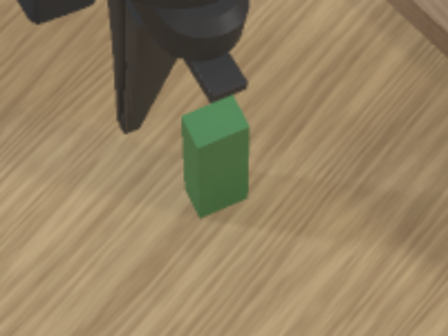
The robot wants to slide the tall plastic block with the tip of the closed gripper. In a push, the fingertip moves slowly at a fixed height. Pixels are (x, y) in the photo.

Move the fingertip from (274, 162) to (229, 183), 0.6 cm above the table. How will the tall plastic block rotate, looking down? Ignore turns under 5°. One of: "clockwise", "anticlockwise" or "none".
none
